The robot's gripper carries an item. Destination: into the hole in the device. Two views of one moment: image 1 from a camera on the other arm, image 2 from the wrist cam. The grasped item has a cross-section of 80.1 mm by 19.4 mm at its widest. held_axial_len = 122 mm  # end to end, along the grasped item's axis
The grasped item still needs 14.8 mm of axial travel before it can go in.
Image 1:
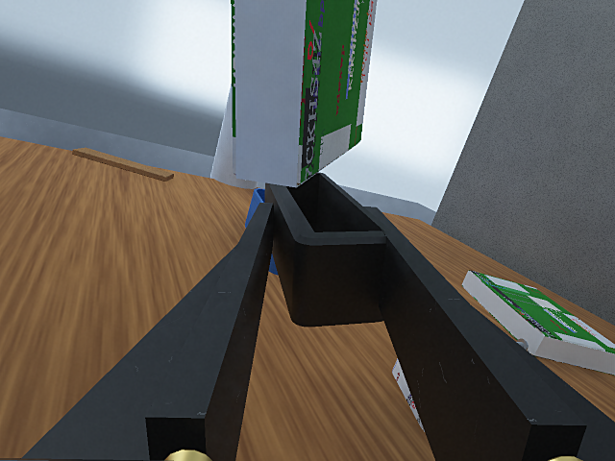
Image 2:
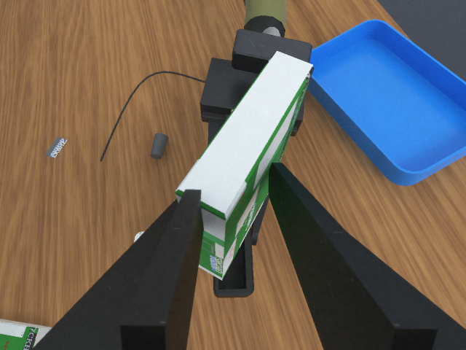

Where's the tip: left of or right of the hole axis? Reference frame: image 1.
Left

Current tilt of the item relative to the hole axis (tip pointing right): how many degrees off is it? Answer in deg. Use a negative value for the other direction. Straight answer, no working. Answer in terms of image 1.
-1

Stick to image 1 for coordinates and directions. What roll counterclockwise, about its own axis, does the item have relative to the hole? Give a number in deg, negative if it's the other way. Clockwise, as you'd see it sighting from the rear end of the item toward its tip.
-30

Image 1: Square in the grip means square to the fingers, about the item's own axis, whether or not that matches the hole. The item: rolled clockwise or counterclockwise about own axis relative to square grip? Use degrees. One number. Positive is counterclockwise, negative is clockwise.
-28

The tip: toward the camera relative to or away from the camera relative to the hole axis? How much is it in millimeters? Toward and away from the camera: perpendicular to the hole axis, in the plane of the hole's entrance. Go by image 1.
Toward, 3.8 mm

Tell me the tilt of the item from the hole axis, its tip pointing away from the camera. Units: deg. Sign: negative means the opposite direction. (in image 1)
3

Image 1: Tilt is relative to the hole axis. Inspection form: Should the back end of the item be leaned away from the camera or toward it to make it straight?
The back end should be leaned 3° away from the camera.
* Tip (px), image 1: (312, 156)
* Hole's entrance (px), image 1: (317, 194)
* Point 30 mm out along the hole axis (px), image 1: (322, 112)
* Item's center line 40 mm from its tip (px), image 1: (320, 31)
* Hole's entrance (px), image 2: (231, 234)
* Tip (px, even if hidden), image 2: (237, 225)
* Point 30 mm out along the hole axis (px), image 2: (233, 223)
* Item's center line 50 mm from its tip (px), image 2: (241, 197)
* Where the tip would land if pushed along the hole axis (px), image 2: (235, 230)
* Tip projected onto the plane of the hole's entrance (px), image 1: (309, 196)

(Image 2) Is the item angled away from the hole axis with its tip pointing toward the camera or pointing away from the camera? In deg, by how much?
Toward, 3°
